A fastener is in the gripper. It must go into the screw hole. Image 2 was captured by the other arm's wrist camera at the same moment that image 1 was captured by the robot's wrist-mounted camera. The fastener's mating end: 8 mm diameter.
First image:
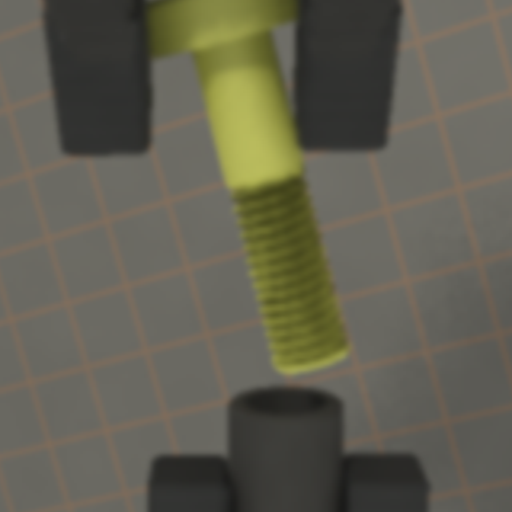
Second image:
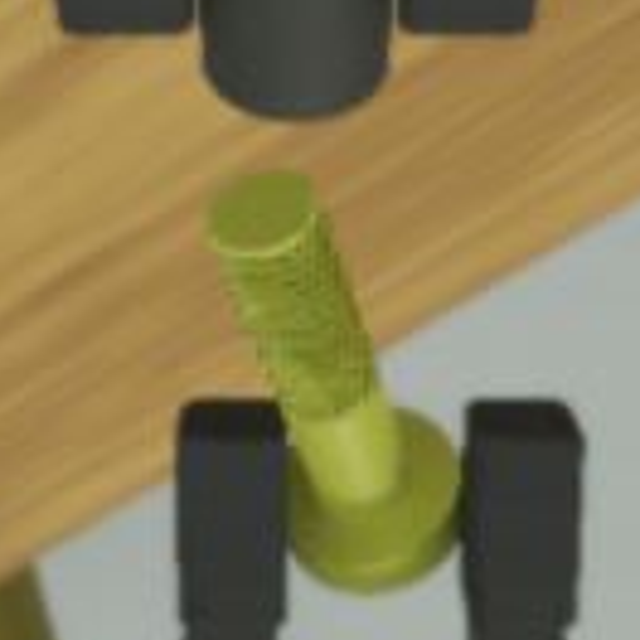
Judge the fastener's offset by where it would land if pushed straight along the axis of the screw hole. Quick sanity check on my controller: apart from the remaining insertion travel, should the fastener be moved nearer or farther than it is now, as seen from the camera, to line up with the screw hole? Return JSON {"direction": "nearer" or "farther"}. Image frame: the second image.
{"direction": "farther"}

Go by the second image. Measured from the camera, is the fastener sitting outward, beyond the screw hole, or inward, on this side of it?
Inward

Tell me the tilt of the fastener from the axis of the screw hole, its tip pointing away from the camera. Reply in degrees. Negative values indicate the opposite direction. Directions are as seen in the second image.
0

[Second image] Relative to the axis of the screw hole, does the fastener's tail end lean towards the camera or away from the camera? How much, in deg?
0°

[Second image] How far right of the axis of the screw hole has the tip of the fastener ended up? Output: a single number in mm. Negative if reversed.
-2

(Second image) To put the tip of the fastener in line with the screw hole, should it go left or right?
Right

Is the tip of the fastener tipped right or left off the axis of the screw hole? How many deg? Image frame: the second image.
14° left
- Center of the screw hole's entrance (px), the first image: [285, 401]
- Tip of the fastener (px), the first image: [312, 359]
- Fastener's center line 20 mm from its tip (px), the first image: [262, 163]
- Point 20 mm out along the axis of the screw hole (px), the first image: [285, 214]
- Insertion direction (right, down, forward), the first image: [0.02, 0.96, 0.27]
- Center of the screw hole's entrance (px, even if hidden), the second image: [295, 62]
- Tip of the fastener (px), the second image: [260, 209]
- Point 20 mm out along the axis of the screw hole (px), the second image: [295, 266]
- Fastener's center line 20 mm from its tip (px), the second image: [329, 390]
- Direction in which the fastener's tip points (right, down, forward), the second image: [-0.24, -0.63, -0.74]
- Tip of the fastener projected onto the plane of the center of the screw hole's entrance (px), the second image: [259, 136]
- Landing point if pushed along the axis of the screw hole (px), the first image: [312, 422]
